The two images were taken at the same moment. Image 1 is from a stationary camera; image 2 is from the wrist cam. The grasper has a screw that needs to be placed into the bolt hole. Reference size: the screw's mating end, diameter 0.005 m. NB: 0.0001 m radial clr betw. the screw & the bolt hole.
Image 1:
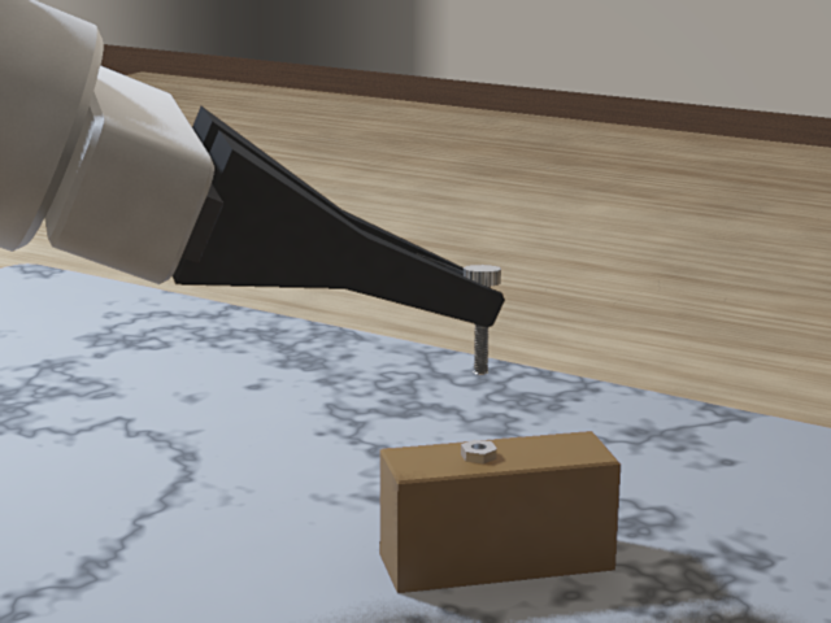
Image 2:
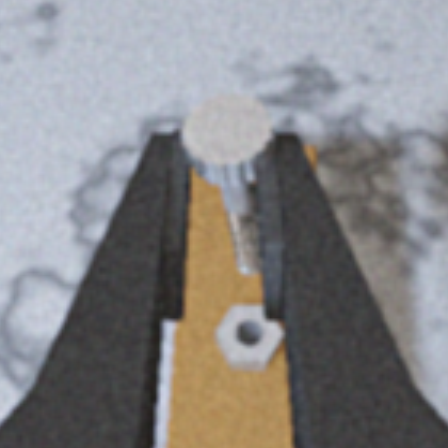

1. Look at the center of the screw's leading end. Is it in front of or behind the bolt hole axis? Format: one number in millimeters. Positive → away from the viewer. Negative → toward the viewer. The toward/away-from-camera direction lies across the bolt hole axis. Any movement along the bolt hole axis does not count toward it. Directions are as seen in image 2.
0
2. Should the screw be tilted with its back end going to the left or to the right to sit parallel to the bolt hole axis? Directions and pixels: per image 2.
Right
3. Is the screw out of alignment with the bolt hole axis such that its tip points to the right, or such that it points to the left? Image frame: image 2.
Right
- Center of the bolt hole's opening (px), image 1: (478, 446)
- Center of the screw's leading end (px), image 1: (480, 373)
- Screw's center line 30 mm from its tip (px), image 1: (482, 280)
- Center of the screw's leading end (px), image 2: (252, 261)
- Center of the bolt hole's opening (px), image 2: (249, 333)
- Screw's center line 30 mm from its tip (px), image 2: (230, 146)
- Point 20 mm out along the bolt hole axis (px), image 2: (251, 278)
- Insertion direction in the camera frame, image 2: [0.00, 0.66, 0.75]
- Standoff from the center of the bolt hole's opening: 25 mm
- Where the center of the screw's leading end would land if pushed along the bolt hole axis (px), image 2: (249, 332)
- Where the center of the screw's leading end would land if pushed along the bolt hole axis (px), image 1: (479, 446)
